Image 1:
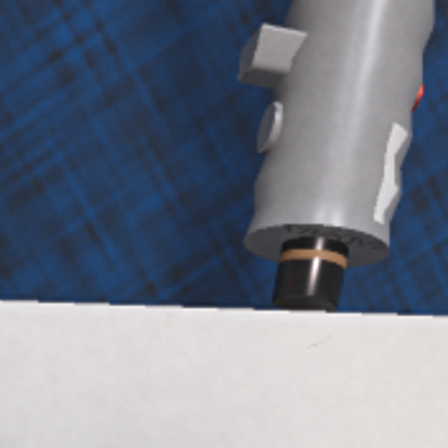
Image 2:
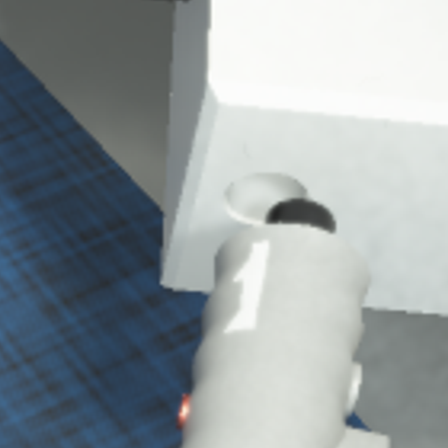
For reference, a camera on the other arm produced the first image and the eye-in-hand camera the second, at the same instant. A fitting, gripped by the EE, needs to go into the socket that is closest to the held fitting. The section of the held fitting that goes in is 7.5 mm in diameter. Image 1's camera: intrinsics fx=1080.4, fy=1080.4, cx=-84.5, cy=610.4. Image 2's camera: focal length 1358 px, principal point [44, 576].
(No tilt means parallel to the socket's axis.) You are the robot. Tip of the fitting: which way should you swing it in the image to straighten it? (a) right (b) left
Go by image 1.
a
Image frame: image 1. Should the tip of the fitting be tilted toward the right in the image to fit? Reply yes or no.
yes
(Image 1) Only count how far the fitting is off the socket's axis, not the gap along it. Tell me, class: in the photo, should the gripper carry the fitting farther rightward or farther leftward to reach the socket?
It should carry it farther rightward.
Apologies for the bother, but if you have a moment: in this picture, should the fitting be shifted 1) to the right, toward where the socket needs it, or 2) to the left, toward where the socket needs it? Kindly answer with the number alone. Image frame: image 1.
1
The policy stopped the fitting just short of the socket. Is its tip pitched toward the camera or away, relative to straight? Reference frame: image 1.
Its tip is pitched toward the camera.
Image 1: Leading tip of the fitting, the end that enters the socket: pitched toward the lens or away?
Toward the lens
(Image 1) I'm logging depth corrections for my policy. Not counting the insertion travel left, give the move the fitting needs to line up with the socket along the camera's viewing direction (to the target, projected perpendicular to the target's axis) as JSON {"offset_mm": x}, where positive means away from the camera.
{"offset_mm": 3}
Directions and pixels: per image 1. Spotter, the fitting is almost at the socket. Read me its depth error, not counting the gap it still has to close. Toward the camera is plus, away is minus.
+3 mm
